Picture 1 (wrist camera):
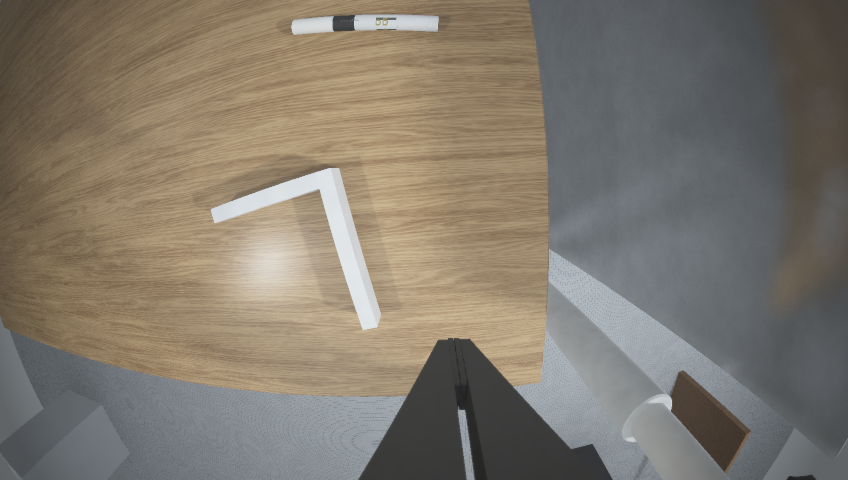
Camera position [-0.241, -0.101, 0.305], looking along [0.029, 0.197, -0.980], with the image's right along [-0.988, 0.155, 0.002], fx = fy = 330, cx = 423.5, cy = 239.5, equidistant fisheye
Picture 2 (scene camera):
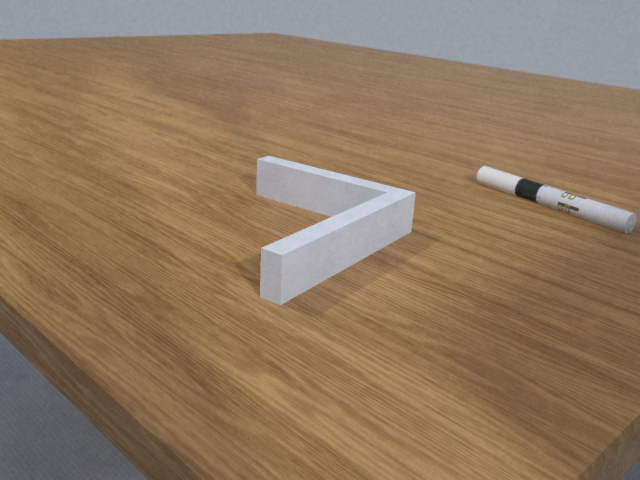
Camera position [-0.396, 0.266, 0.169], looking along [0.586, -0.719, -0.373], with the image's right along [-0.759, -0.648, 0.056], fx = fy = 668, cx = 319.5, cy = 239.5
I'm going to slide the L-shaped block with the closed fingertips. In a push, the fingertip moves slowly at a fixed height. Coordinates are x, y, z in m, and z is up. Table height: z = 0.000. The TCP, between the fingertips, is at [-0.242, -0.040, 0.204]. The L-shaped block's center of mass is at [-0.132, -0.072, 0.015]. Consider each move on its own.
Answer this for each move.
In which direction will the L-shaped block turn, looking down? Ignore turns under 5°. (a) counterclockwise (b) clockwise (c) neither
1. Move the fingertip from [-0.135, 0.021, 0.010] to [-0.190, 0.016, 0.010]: a
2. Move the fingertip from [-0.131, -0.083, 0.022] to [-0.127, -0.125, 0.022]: c
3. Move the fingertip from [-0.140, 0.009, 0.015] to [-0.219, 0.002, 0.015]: a
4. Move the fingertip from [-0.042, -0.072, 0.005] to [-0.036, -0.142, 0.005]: b
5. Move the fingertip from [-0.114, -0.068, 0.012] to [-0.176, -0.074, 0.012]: c
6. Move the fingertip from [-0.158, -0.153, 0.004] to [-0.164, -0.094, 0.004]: b
